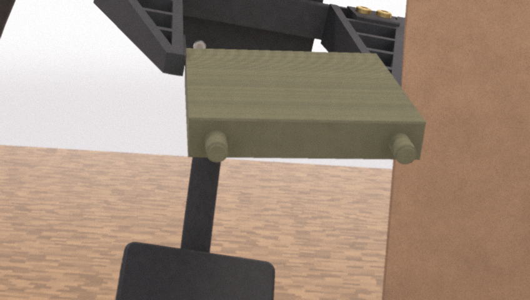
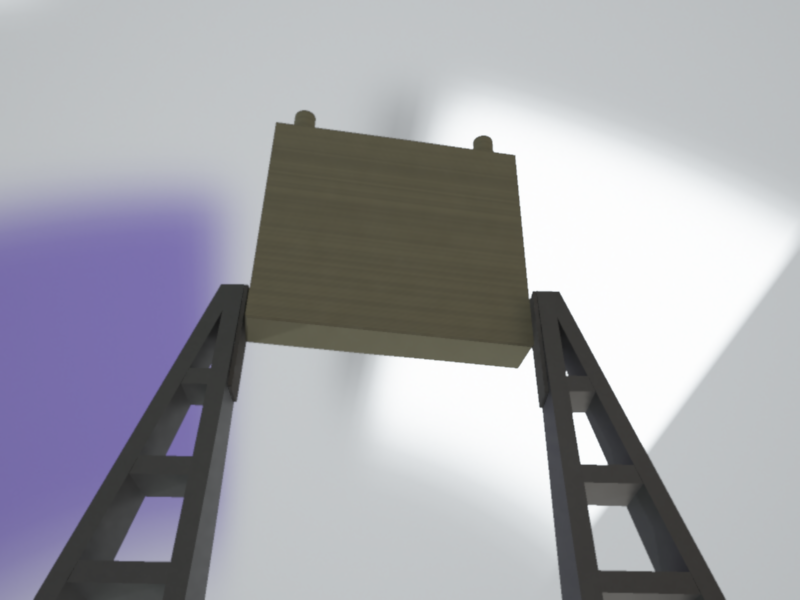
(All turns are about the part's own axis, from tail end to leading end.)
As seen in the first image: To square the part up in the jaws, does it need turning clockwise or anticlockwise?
clockwise

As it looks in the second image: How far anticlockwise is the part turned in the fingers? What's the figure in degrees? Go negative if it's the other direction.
-8

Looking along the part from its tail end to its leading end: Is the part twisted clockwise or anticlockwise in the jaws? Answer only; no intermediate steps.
clockwise
